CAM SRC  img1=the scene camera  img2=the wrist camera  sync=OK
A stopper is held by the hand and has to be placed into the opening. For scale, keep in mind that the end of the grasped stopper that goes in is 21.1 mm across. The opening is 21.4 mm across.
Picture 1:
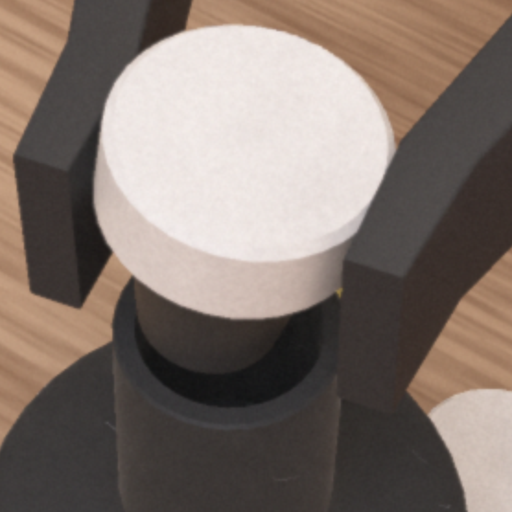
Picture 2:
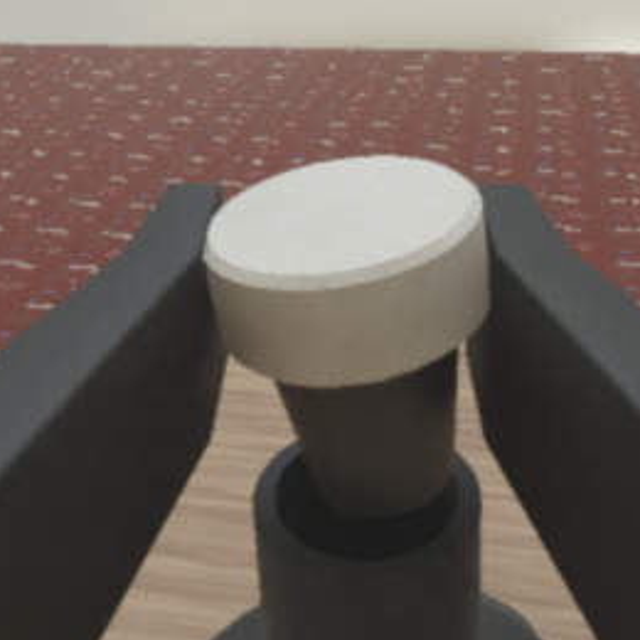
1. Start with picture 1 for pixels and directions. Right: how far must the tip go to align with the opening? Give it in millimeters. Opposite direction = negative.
2
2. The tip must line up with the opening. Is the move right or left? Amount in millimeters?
right, 2 mm
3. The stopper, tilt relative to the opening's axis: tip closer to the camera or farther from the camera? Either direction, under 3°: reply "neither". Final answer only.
neither
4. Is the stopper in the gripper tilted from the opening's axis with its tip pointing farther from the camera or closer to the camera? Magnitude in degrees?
farther, 2°
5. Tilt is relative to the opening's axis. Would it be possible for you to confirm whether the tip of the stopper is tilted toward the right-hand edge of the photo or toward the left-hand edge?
It is tilted toward the left-hand edge.
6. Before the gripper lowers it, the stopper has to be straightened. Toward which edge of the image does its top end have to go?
Left
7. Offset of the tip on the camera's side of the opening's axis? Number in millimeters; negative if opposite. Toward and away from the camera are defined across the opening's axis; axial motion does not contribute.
0
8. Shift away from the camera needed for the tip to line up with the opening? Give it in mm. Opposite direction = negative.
0
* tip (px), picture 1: (209, 309)
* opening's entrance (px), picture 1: (229, 326)
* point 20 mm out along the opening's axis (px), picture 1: (232, 218)
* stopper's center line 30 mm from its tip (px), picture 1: (247, 149)
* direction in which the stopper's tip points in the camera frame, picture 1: [-0.13, 0.64, 0.76]
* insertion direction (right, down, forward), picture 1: [-0.01, 0.67, 0.74]
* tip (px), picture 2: (384, 465)
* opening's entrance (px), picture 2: (366, 490)
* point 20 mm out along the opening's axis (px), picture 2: (361, 339)
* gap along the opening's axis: 3 mm
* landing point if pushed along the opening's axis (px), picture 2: (384, 485)
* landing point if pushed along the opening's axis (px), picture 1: (209, 324)
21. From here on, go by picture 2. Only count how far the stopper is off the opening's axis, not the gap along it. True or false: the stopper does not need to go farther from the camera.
True
